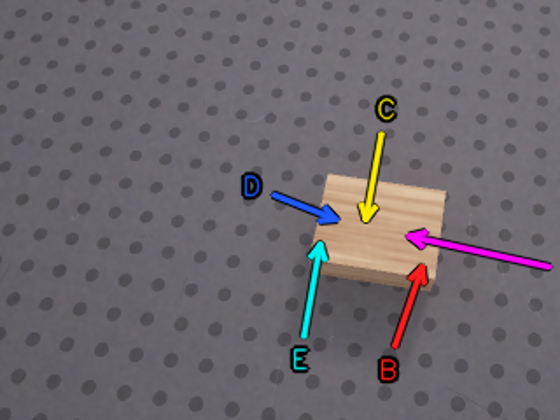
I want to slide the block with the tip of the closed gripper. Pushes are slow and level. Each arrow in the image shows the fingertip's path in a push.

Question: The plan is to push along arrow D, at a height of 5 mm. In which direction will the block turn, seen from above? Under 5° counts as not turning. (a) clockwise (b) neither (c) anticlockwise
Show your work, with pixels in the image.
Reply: The push goes from (273, 195) to (335, 219).
In the image, it goes mostly right.
The center of mass is at (379, 232).
The push's line passes through the center of mass.
Pushing right, through the center of mass, slides it with almost no turn.
Answer: b
